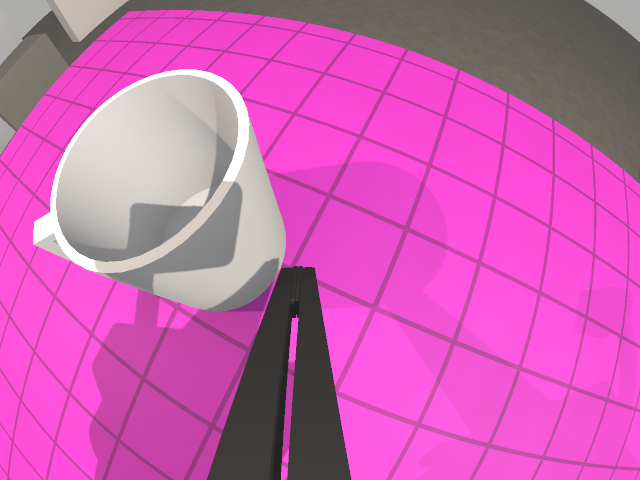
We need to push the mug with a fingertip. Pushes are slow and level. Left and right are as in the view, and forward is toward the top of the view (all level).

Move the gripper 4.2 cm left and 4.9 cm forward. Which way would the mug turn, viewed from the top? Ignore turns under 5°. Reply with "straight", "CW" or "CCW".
CCW

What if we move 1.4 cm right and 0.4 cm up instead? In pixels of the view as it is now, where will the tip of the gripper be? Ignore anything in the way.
(332, 272)
